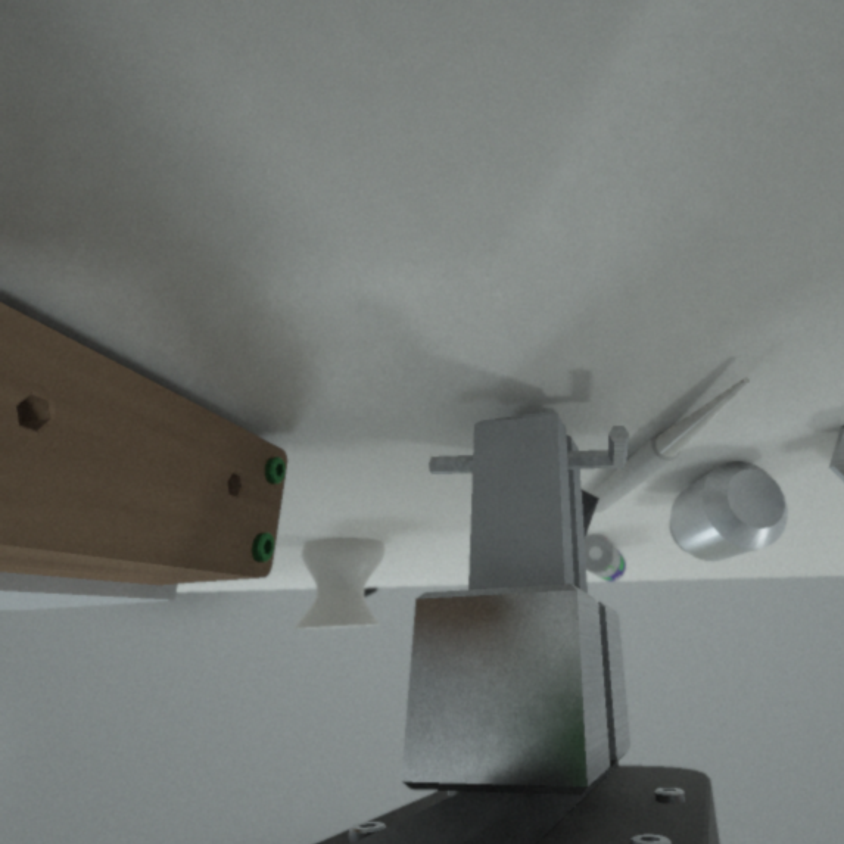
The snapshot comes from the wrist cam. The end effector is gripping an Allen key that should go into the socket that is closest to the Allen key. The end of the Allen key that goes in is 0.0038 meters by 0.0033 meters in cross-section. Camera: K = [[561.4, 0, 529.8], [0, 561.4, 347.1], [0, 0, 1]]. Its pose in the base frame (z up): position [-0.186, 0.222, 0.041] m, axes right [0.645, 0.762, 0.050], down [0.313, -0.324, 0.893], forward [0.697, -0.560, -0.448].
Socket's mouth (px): (235, 484)
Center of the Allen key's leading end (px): (430, 465)
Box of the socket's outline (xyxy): [228, 473, 243, 496]
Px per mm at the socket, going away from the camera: 3.4
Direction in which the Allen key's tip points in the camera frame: [-0.99, 0.06, 0.10]
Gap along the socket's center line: 0.0339 m
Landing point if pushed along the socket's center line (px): (277, 479)
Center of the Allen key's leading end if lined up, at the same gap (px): (408, 469)
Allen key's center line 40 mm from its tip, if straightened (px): (624, 448)
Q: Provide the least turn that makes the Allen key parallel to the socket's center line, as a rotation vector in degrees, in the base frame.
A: [-2, 1, 2]
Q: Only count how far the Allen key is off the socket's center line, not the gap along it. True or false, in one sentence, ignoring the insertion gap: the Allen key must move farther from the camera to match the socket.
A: False, it must not move farther from the camera.
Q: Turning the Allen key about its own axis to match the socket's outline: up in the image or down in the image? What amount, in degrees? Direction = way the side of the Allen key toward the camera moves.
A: Can't tell exactly from this view: somewhere between 9 degrees up and 19 degrees down. A closer look or another angle would help.
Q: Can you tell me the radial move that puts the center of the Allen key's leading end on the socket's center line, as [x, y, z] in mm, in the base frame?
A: [-11.3, 7.1, 4.1]
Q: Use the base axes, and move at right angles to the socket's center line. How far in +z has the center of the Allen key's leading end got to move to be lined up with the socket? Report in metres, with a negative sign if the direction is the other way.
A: 0.0041
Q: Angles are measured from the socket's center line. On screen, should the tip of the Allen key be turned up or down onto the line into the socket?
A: down
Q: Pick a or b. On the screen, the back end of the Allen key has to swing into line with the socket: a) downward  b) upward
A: b
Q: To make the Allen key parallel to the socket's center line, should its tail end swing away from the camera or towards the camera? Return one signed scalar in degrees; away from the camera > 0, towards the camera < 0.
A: -1
